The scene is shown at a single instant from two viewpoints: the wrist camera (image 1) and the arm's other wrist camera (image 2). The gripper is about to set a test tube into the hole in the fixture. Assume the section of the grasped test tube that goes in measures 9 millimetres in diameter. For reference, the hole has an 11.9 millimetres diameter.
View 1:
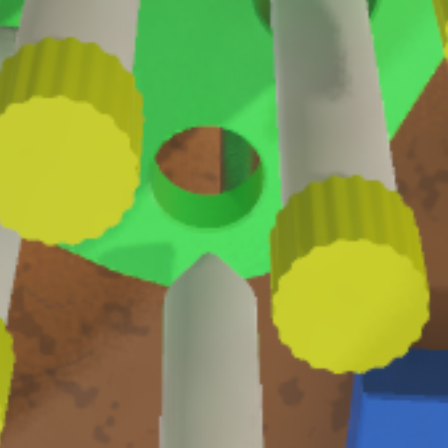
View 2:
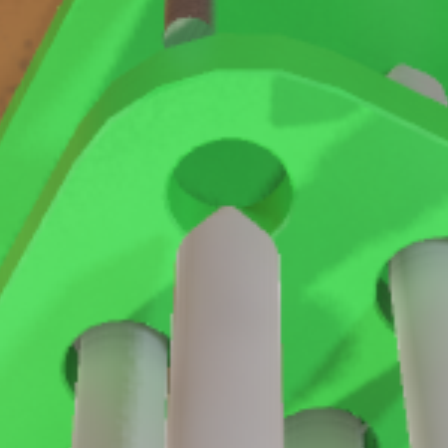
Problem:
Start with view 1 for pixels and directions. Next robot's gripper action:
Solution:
Move the test tube 4 mm to the near side. Then slide it straight in.
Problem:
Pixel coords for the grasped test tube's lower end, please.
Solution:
(209, 261)
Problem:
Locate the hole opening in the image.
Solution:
(207, 179)
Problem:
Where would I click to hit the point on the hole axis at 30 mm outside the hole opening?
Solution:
(204, 337)
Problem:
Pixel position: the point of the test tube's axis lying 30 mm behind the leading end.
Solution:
(212, 444)
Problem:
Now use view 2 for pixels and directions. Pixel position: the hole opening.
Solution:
(230, 196)
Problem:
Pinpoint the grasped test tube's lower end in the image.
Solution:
(228, 216)
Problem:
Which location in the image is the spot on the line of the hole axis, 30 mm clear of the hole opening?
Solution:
(232, 380)
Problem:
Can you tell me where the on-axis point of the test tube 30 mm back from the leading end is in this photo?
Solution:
(225, 408)
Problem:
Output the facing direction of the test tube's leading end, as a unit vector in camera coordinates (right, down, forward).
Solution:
[0.01, -0.59, 0.81]
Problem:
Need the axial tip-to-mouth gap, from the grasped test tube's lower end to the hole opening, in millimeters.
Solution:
10 mm
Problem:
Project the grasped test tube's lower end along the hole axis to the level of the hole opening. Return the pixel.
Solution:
(227, 160)
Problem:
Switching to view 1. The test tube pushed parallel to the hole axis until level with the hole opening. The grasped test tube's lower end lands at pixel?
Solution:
(209, 212)
